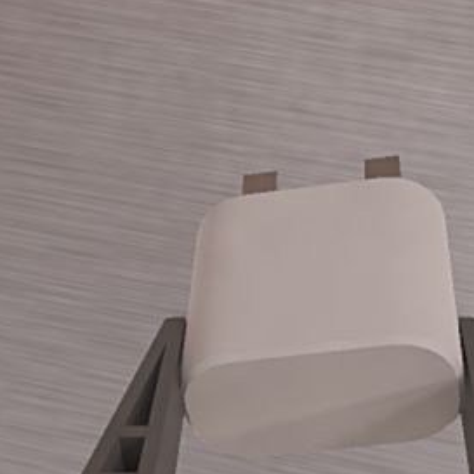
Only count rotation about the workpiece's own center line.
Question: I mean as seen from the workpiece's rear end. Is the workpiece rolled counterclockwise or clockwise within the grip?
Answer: Counterclockwise
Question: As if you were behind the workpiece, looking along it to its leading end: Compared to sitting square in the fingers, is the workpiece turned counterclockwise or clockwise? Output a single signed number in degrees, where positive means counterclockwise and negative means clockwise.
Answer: +9
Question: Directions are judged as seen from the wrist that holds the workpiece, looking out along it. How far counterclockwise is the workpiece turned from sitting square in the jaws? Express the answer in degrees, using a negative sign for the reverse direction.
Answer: +9
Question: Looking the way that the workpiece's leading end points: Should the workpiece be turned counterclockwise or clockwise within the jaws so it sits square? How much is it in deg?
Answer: Clockwise, 9 deg
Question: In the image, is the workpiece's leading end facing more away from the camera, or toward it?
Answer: Away
